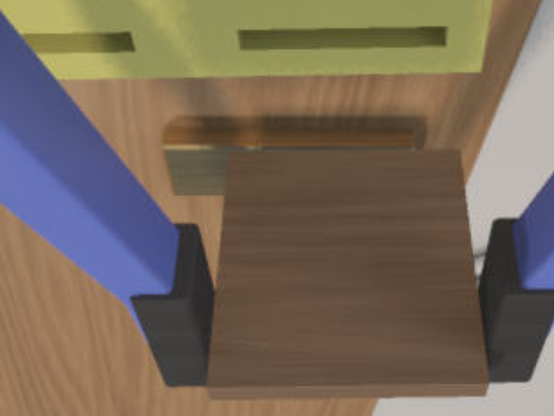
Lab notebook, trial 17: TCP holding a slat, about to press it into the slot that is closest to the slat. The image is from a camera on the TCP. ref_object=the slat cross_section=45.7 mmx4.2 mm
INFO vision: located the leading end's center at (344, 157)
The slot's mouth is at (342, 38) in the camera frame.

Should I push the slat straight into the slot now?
Yes. It's lined up and straight, so guide it straight in.
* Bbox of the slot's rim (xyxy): [237, 26, 448, 50]
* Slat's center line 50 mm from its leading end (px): (347, 375)
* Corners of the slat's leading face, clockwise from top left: (228, 151), (460, 148), (458, 163), (231, 167)
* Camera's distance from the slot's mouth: 19.2 cm
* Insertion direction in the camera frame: [-0.01, -0.84, 0.54]
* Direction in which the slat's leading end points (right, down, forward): [-0.01, -0.84, 0.54]
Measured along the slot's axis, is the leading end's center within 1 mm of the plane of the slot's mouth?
No
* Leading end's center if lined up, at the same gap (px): (344, 158)
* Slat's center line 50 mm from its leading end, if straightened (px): (347, 375)
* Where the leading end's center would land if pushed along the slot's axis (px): (342, 37)
